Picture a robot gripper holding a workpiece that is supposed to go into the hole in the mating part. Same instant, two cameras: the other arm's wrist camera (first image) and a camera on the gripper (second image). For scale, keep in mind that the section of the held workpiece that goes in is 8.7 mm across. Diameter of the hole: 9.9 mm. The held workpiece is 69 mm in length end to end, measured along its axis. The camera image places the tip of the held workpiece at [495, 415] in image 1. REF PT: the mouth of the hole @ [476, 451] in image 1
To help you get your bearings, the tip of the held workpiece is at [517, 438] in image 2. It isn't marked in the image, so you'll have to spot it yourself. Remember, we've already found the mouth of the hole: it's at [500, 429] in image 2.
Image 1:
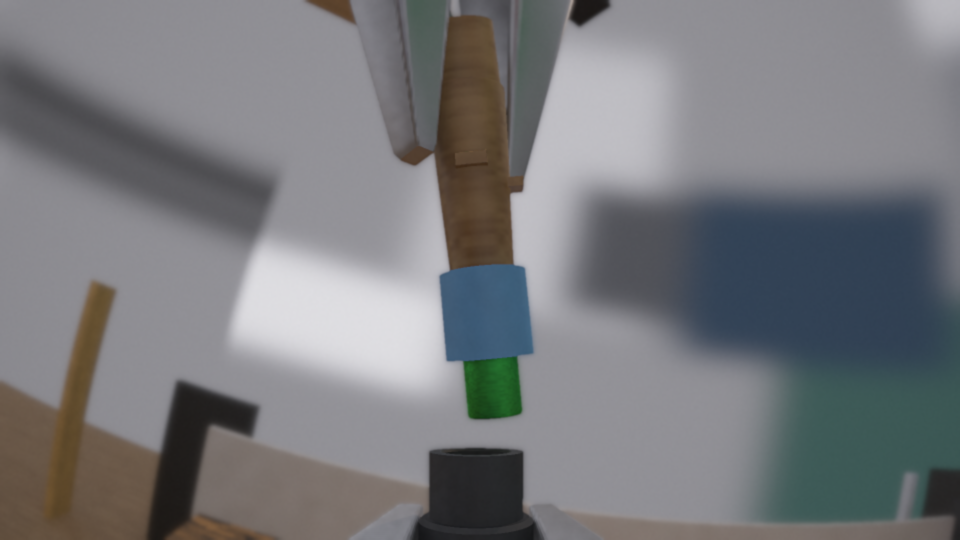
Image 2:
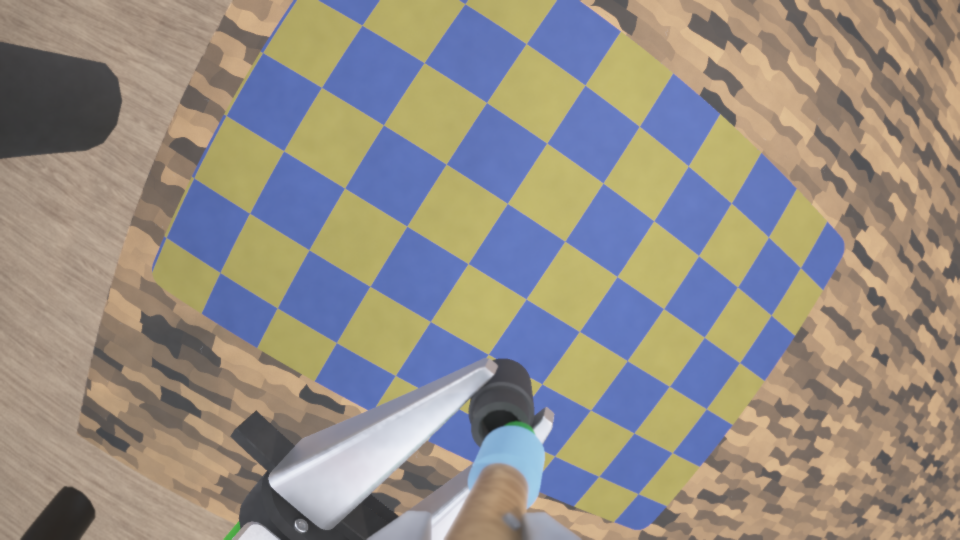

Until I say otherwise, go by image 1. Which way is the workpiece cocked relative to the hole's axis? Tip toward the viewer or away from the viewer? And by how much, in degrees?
5° away

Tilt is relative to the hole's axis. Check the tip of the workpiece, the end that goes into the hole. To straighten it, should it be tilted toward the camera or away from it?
Toward the camera

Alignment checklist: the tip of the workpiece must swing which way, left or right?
left

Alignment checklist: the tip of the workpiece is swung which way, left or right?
right

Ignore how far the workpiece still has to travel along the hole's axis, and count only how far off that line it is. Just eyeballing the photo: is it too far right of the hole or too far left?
It's too far right.

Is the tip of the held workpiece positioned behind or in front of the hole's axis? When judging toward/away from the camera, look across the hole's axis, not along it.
behind

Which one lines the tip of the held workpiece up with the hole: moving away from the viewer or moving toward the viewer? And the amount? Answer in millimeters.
3 mm toward
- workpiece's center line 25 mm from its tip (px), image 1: [480, 257]
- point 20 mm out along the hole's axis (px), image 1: [476, 320]
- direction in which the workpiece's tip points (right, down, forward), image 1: [0.09, 0.98, -0.16]
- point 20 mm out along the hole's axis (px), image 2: [498, 466]
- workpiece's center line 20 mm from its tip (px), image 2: [505, 478]
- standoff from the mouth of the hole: 5 mm
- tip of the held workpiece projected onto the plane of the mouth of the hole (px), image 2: [517, 429]
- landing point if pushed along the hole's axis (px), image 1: [495, 449]
